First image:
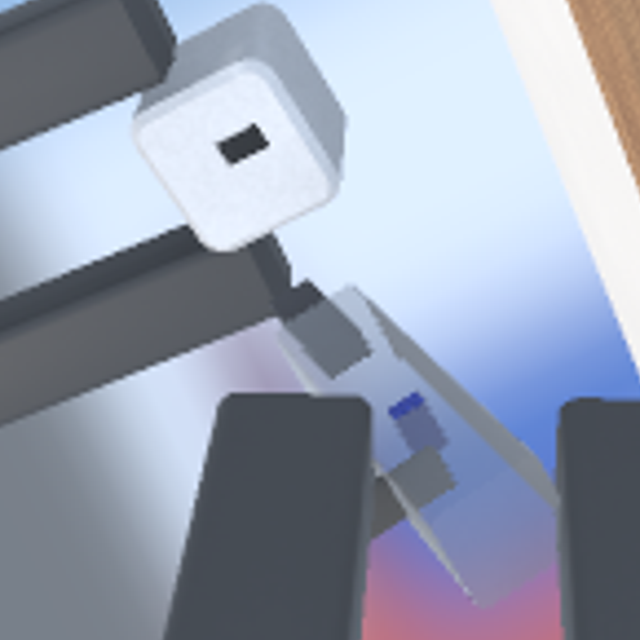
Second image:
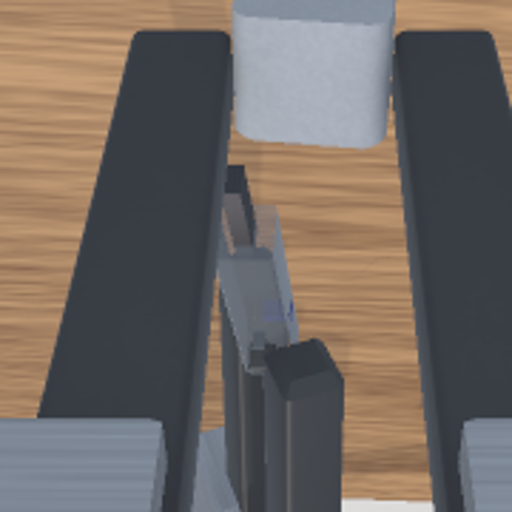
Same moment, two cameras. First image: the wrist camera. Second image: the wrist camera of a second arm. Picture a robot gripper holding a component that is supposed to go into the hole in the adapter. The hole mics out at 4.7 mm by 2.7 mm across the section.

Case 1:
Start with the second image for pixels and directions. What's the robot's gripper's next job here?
Tilt the component's rear end 5° to the left and 22° nearer to the camera, pivoting on its leading end. Turn it 3° anticlockwise, as seen from its rear end. Move the component 11.8 mm to the right and 1.4 mm nearer to the camera. Then slide it straight in.

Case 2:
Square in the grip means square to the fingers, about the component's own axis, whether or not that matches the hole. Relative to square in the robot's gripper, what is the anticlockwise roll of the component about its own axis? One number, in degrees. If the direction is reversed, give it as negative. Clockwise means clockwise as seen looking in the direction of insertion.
28

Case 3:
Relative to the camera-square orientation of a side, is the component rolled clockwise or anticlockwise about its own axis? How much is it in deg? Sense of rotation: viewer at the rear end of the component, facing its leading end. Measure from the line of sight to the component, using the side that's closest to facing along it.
Unclear from this view: probably between 12° anticlockwise and 45° anticlockwise. A closer look or another angle would help.
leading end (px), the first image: [294, 300]
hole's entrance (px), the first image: [242, 144]
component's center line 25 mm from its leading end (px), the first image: [374, 387]
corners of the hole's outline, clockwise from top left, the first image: [214, 144], [255, 123], [270, 145], [229, 166]
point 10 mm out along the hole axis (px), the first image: [232, 191]
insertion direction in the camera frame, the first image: [-0.02, -0.55, 0.84]
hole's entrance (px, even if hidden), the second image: [328, 104]
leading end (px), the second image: [232, 178]
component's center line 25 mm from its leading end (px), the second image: [253, 269]
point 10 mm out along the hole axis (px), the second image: [326, 173]
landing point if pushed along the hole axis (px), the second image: [229, 98]
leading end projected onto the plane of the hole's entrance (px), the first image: [301, 240]
